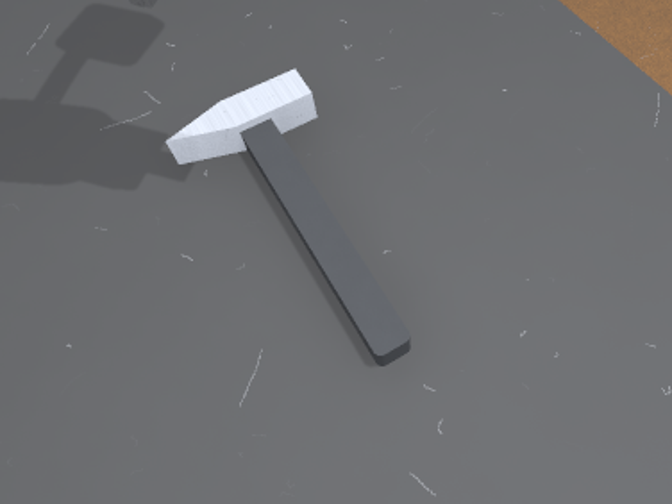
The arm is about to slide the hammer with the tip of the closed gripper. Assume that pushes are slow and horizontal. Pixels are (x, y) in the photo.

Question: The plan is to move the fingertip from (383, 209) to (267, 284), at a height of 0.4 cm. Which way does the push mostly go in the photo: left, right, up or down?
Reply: left

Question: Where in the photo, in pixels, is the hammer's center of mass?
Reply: (261, 128)

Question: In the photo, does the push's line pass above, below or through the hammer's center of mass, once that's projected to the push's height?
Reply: Below it

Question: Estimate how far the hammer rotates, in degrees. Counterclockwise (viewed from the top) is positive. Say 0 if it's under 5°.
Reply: -29
